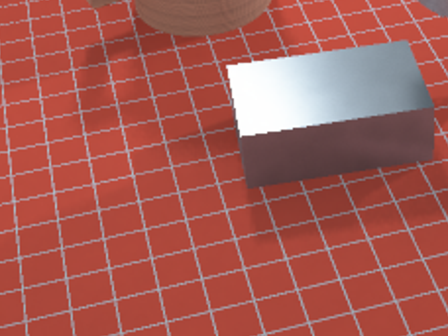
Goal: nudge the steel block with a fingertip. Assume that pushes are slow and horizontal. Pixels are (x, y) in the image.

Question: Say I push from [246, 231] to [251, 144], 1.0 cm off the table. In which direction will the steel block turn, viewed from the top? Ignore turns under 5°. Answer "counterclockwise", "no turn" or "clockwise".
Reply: clockwise
